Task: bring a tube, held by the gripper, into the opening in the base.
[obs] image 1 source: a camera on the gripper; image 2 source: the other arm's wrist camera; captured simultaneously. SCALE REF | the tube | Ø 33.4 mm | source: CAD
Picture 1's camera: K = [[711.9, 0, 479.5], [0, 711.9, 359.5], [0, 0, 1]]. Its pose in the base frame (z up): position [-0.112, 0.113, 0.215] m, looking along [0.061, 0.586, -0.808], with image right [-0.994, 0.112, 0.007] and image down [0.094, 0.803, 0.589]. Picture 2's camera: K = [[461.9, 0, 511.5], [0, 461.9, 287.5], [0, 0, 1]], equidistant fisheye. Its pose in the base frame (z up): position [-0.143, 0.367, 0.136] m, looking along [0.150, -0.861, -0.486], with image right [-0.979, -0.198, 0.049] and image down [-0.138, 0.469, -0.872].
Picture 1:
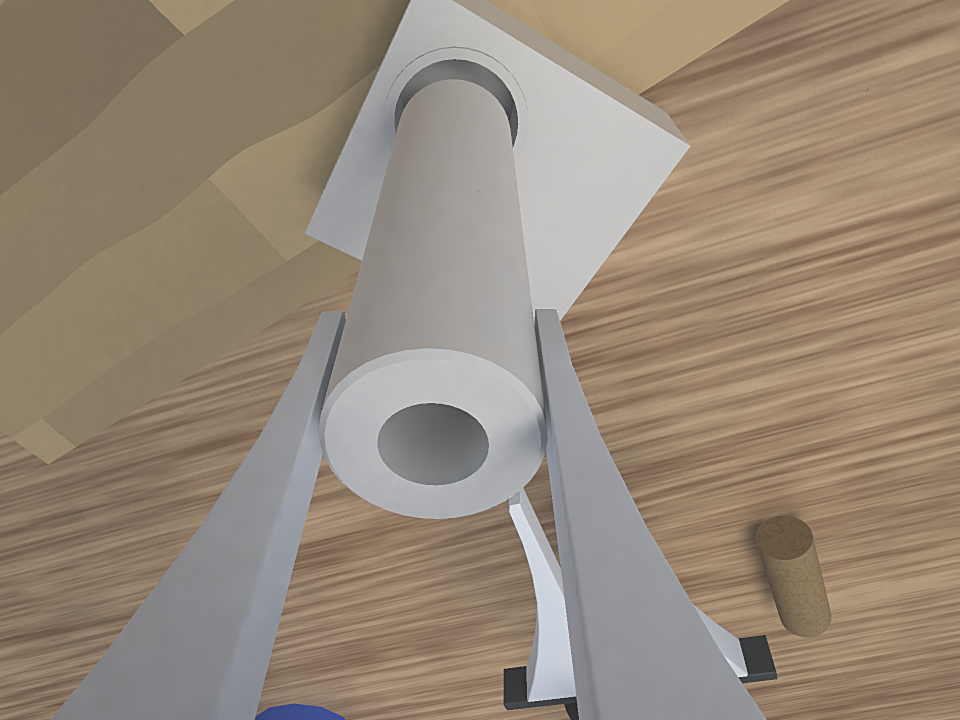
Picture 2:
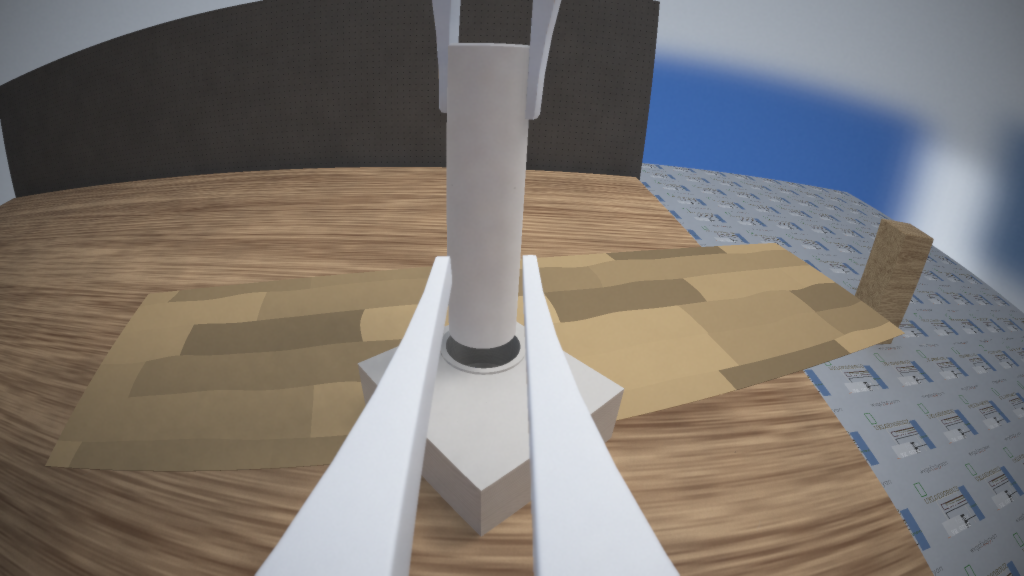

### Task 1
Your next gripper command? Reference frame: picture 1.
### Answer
It's lined up and straight, so push it straight in.
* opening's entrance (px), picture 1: [456, 124]
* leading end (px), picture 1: [454, 137]
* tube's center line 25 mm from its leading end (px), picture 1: [452, 169]
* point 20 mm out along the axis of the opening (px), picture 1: [454, 147]
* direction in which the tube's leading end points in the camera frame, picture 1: [-0.01, -0.59, 0.81]
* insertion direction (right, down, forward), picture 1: [-0.01, -0.59, 0.81]
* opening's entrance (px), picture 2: [483, 344]
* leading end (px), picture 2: [482, 328]
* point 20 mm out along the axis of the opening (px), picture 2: [483, 311]
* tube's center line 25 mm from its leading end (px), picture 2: [483, 284]
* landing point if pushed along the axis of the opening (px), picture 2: [482, 345]
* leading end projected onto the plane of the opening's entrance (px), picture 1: [455, 126]
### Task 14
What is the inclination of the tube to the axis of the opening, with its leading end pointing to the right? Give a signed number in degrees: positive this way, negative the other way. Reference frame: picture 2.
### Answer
0
